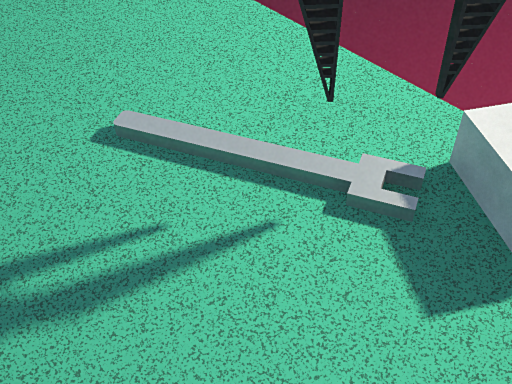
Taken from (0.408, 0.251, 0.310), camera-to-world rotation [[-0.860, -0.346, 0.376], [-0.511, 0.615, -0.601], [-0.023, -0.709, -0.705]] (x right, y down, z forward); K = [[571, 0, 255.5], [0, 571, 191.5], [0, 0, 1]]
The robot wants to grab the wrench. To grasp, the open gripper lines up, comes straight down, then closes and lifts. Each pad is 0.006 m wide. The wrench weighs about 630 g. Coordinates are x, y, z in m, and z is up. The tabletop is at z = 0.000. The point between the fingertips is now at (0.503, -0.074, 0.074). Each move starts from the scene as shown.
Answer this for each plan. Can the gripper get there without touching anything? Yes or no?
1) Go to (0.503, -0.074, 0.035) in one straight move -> Yes
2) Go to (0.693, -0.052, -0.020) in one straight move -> No
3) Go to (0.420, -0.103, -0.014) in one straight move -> No
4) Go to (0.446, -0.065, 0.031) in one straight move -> No
